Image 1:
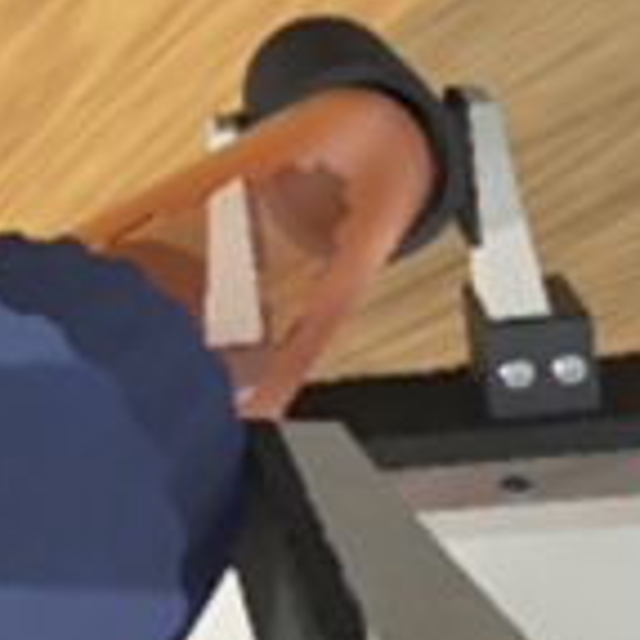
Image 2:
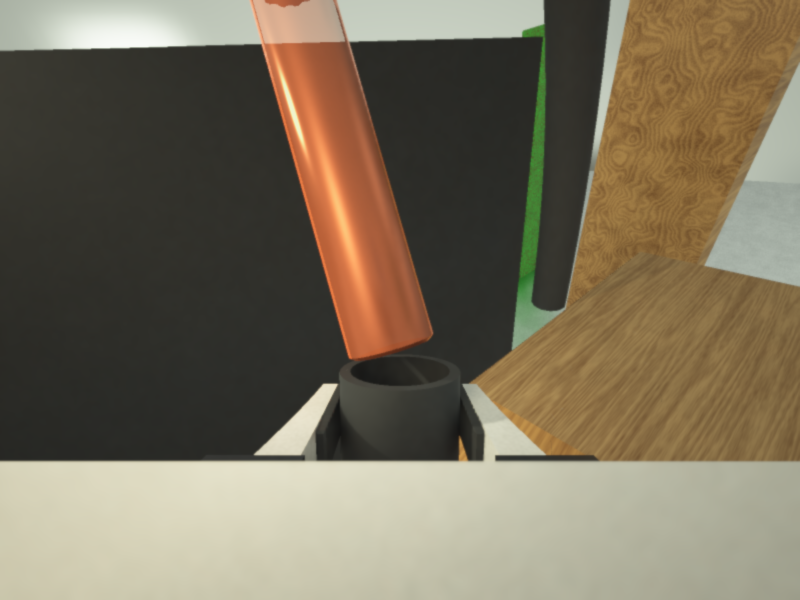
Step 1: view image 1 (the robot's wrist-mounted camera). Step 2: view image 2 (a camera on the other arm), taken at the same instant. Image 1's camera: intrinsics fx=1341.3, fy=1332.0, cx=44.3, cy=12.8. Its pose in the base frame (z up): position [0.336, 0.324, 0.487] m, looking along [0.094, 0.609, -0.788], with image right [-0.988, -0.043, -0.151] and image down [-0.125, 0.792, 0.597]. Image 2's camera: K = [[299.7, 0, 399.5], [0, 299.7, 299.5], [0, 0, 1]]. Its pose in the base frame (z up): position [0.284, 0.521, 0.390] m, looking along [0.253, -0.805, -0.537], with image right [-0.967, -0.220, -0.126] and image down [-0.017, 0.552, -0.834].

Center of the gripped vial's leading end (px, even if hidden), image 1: (349, 164)
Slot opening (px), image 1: (361, 166)
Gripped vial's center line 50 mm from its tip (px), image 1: (272, 234)
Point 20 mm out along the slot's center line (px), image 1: (378, 200)
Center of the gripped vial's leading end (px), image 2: (392, 348)
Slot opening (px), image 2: (399, 368)
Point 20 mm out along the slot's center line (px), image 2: (399, 295)
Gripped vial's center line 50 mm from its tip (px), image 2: (343, 176)
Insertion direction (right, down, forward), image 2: [0.00, 1.00, 0.07]
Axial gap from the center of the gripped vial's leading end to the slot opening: 5 mm
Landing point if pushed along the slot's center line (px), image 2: (392, 366)
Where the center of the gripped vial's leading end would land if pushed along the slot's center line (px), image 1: (345, 156)

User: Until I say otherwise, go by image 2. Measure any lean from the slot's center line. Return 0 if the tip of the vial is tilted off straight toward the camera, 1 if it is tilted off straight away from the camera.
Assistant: 0

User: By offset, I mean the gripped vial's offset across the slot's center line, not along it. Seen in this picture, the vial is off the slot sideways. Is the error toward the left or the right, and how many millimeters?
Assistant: Toward the left, 2 mm

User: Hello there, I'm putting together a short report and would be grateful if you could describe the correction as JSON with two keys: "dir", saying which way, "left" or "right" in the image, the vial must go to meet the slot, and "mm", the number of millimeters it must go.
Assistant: {"dir": "right", "mm": 2}

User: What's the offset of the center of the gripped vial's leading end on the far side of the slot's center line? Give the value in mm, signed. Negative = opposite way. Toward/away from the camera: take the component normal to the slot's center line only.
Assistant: 2

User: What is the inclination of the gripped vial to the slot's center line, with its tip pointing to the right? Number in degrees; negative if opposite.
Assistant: 15.9

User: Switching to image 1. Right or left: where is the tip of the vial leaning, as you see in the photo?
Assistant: right

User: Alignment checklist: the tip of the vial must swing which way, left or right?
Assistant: left
